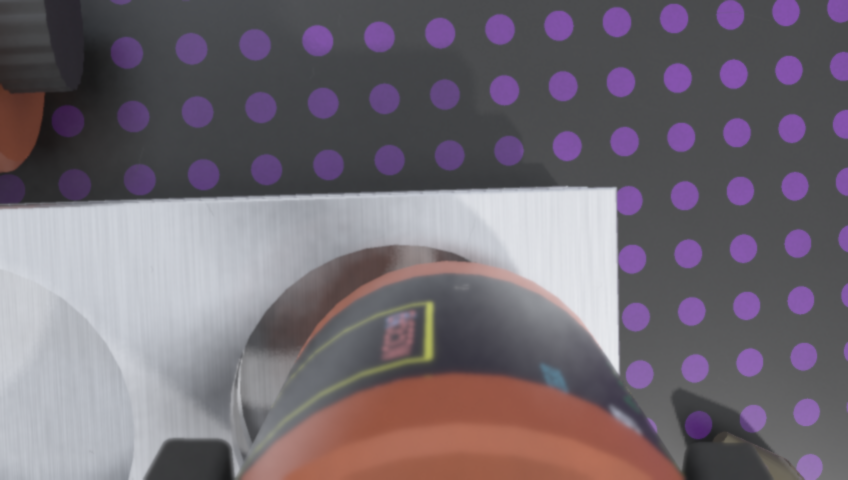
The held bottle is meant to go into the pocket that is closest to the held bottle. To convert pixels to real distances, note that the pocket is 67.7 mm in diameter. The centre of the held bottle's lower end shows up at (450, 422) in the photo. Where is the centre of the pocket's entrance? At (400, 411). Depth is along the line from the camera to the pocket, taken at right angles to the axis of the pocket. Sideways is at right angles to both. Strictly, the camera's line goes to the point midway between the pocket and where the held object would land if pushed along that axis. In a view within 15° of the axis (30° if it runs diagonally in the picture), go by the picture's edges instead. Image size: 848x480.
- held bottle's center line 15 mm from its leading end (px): (452, 452)
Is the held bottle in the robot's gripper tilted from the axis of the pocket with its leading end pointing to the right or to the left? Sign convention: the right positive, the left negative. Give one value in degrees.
9
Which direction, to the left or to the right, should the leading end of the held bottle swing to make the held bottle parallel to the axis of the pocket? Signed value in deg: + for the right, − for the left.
-9
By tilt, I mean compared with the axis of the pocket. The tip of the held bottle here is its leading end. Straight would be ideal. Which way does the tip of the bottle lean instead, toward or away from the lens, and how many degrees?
Toward the lens, 2°
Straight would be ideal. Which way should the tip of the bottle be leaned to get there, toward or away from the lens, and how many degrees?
Away from the lens, 2°
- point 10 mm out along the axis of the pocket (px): (405, 424)
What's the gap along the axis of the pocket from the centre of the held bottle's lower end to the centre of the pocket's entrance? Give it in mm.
Hard to tell from nearly end-on: probably 0 to 20 mm. A look from the side would help.
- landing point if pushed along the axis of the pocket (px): (440, 405)
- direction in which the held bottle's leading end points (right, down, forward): [0.01, -0.16, 0.99]
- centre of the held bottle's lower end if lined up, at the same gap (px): (407, 429)
